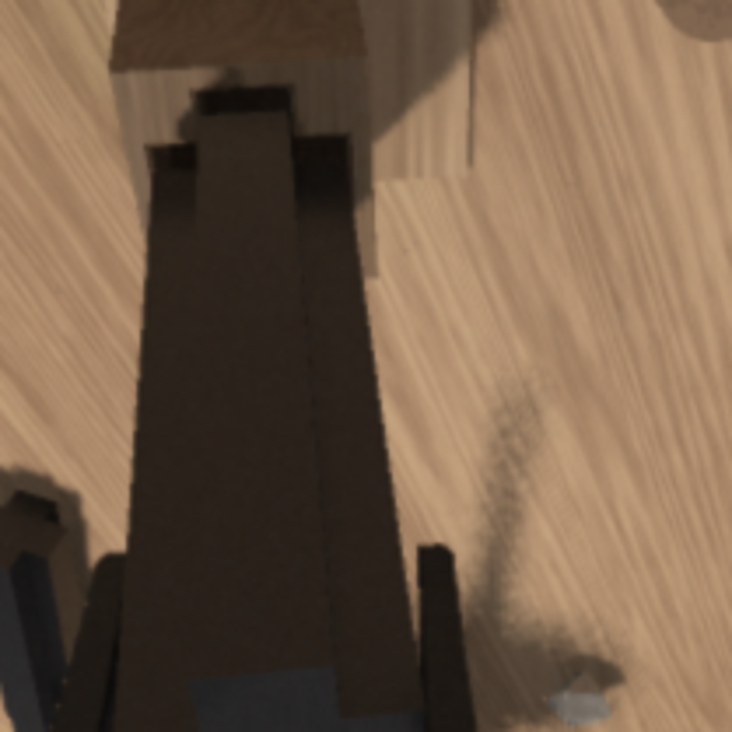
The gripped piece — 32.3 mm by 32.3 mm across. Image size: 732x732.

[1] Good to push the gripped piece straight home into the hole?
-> Yes. It's lined up and straight, so slide it straight in.

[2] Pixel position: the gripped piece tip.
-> [254, 204]

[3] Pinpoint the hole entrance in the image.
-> [254, 184]

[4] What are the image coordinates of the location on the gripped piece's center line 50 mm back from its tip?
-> [262, 389]

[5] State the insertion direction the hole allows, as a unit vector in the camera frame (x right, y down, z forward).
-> [-0.11, -0.75, 0.65]

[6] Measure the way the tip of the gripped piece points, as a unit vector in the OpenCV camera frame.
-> [-0.12, -0.75, 0.65]

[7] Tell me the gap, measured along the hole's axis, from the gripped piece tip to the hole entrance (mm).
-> 7.4 mm

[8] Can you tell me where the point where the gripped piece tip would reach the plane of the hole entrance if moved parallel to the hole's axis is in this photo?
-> [253, 182]
